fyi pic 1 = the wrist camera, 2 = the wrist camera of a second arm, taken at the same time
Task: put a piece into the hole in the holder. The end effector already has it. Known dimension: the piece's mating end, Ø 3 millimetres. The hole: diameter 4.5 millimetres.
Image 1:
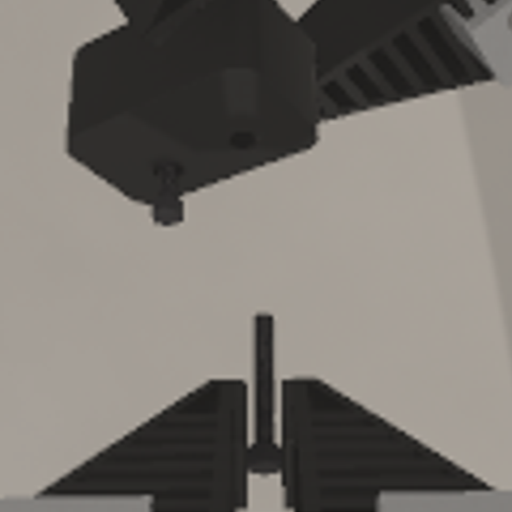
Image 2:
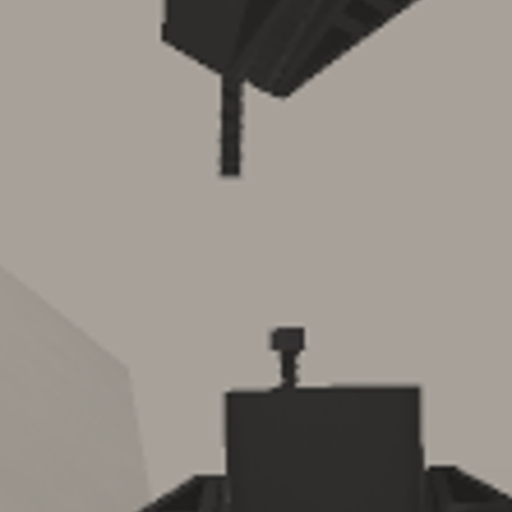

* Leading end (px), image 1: (264, 317)
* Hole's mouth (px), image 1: (243, 141)
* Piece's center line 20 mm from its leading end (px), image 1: (264, 444)
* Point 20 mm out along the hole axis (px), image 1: (244, 253)
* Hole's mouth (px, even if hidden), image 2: (286, 392)
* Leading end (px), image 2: (230, 176)
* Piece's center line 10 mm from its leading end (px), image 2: (232, 100)
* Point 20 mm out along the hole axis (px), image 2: (280, 232)
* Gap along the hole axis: 27.6 mm
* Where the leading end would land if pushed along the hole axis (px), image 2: (238, 394)
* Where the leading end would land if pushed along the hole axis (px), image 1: (260, 161)
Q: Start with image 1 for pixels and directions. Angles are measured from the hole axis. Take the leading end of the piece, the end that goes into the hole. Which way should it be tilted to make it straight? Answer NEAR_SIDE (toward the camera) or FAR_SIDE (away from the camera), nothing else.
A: NEAR_SIDE
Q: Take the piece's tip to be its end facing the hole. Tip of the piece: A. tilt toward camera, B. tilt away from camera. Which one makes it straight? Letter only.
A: A
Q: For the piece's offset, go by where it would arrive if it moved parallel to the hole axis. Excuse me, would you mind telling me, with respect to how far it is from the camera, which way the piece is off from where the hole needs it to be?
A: Too far from the camera
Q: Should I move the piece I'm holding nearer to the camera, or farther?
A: I should move it nearer.
